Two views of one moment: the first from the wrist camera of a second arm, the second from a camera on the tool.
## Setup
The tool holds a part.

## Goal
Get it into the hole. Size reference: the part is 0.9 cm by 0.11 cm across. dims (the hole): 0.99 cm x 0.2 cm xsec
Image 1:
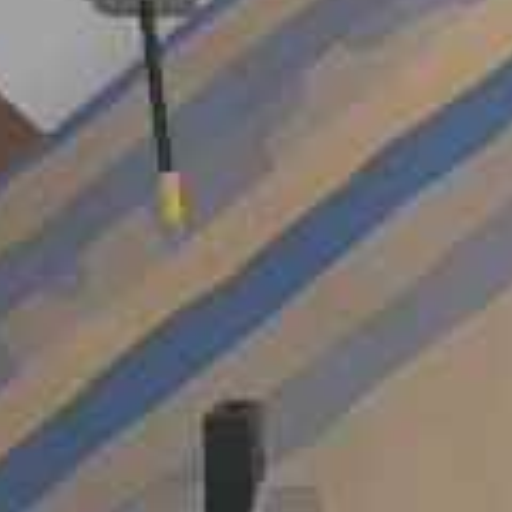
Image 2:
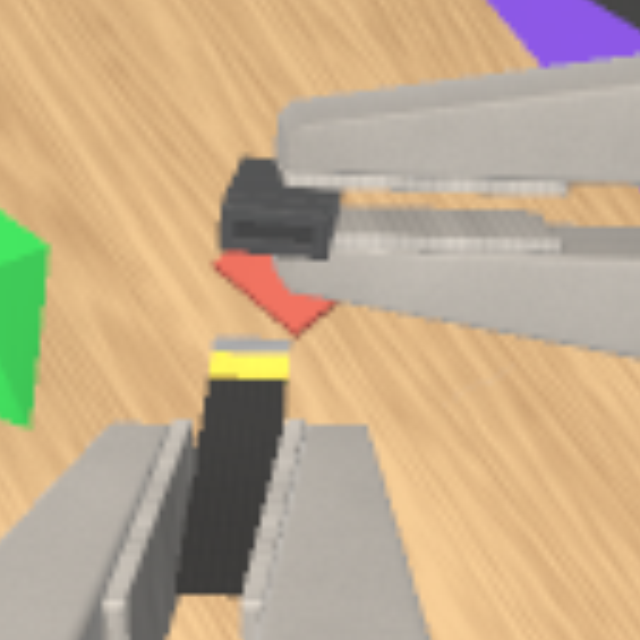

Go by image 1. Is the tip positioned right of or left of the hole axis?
left

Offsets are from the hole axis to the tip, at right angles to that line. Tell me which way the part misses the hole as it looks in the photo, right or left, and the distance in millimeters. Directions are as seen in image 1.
Left, 7 millimeters

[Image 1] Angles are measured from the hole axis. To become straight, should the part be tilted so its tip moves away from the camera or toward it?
It should be tilted so its tip moves toward the camera.

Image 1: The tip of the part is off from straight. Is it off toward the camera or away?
away

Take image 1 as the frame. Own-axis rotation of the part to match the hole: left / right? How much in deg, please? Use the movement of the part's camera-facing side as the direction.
2 deg left

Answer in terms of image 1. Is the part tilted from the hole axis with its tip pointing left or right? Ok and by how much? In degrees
5 deg right

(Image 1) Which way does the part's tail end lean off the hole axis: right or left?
left
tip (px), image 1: (177, 250)
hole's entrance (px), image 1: (233, 407)
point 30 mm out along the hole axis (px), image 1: (227, 179)
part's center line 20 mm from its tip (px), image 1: (157, 92)
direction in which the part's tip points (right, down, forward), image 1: [0.08, 0.96, 0.27]
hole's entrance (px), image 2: (273, 233)
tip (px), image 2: (252, 342)
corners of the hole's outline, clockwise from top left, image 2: (235, 222), (312, 229), (311, 244), (235, 237)
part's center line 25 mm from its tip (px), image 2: (240, 445)
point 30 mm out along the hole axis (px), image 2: (245, 314)
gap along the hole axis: 21 mm
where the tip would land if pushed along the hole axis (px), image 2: (271, 284)
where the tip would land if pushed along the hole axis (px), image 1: (182, 408)

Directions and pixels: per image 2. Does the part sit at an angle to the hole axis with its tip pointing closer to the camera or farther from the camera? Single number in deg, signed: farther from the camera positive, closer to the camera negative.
-4

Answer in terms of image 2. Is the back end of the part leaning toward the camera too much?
No

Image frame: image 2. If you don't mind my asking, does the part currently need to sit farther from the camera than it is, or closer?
closer
